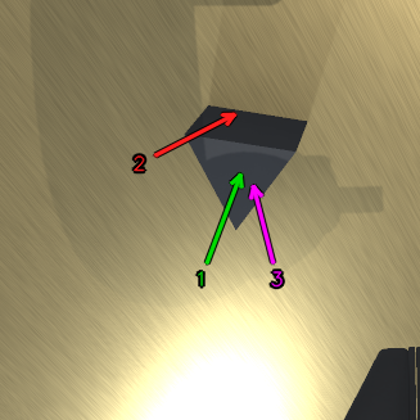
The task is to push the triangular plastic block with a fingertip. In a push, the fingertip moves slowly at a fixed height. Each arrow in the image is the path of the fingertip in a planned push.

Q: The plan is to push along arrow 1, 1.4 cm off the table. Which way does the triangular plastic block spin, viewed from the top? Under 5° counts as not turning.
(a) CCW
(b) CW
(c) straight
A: a
